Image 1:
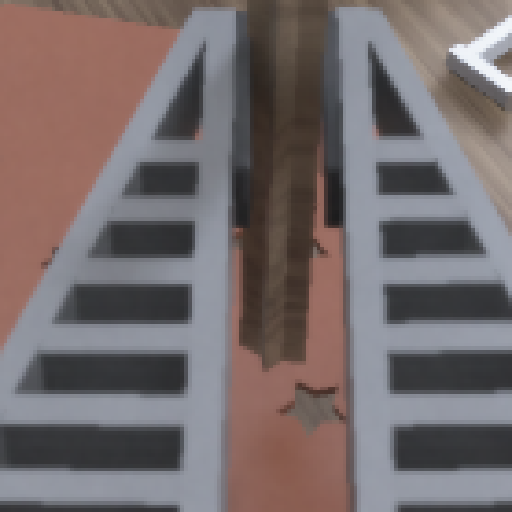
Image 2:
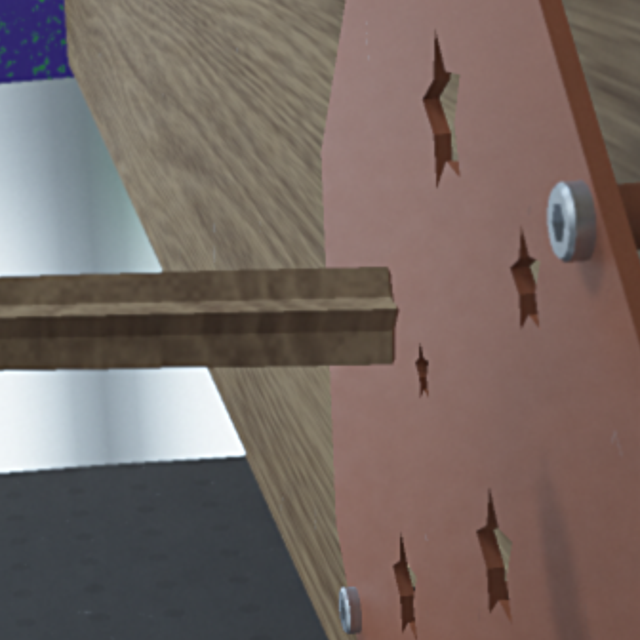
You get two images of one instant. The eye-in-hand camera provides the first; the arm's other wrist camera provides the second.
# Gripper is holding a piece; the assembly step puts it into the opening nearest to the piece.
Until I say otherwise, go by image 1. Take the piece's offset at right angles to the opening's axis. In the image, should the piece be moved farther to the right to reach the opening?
Yes

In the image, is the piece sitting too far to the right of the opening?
No

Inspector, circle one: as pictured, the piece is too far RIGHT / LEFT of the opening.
Left

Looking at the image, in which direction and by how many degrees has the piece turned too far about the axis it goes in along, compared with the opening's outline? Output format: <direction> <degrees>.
clockwise 9.2

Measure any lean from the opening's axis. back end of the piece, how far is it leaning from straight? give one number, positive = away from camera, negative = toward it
+2.6°

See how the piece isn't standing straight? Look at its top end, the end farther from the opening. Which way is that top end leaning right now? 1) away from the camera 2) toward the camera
1

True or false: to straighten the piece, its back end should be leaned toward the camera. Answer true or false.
true

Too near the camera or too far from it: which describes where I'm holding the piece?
Too far from it.

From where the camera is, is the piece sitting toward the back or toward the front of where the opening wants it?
back

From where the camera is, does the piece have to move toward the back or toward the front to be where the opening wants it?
front

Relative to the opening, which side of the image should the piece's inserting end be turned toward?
Right
